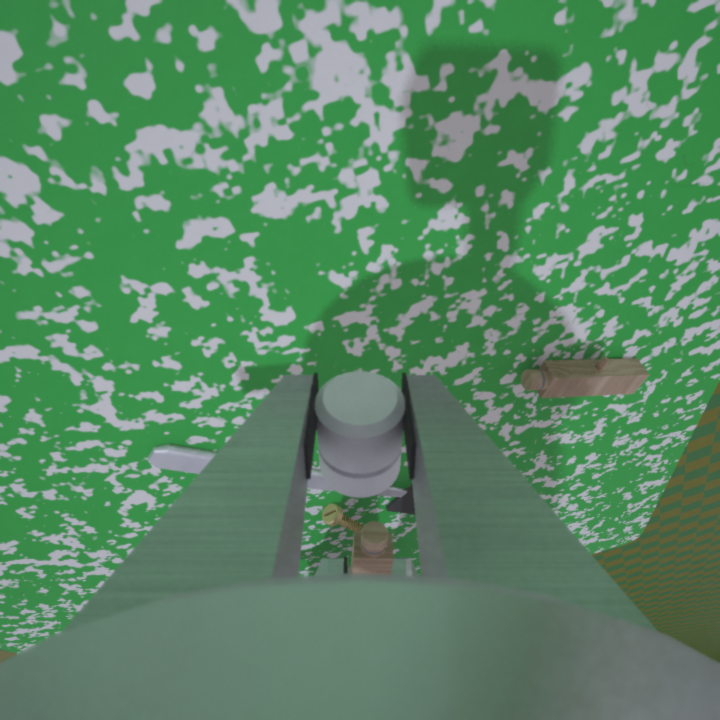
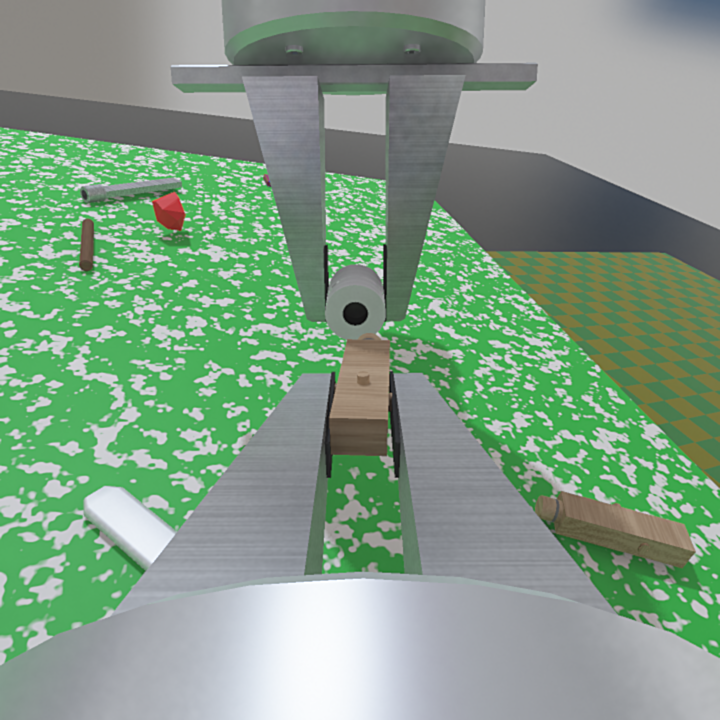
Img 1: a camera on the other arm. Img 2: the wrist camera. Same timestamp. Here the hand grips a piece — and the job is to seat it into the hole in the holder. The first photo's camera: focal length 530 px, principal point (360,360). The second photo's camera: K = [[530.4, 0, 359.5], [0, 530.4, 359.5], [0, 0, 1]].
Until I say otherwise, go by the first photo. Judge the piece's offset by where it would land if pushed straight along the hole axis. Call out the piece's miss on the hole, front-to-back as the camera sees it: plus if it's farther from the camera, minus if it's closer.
-2.6 mm
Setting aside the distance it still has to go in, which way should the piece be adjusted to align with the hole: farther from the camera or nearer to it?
Farther
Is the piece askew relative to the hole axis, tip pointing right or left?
Right
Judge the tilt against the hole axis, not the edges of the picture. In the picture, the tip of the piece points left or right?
right
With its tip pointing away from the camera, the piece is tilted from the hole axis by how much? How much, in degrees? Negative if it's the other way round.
4
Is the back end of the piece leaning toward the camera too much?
Yes
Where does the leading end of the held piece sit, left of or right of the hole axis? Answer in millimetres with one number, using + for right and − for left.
4.4
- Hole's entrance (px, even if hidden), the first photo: (359,462)
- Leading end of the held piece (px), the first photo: (375,532)
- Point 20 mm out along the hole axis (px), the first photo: (359,506)
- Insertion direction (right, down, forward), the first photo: [0.00, -0.73, -0.68]
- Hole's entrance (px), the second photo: (355,313)
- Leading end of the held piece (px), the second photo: (369,344)
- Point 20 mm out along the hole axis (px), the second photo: (354,339)
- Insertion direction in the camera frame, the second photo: [0.00, -0.47, 0.89]
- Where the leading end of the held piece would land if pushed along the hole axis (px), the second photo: (368,306)
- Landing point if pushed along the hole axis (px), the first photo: (377,471)
